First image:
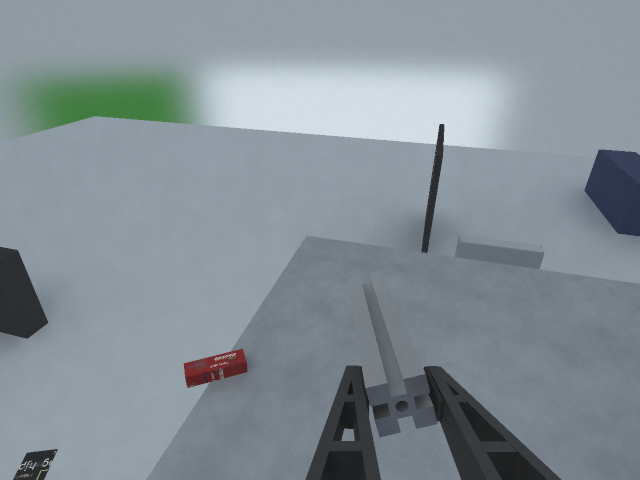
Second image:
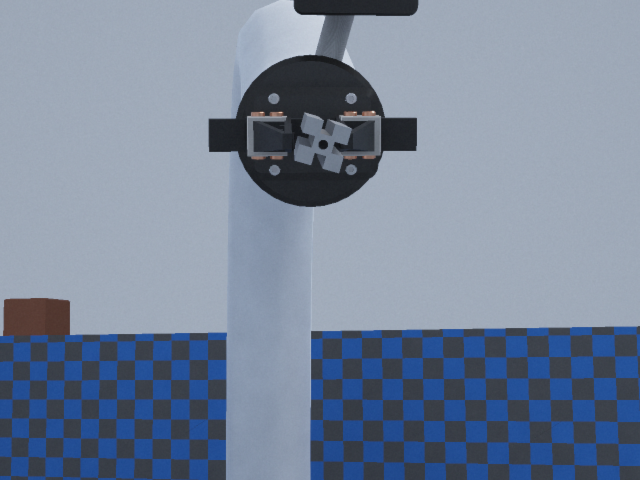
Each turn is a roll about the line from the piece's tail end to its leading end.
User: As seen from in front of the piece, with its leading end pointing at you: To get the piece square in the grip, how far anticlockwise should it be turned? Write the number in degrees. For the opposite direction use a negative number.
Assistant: +16
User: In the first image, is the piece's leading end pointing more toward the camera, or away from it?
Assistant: Away
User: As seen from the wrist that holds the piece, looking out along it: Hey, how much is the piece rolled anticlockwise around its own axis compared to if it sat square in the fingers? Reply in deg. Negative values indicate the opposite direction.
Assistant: +16
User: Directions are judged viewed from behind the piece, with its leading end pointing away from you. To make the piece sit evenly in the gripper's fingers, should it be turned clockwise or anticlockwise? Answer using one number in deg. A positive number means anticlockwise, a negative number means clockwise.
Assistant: -16
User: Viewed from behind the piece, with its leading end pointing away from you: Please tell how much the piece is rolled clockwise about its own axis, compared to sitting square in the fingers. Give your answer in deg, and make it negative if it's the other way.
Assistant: -16
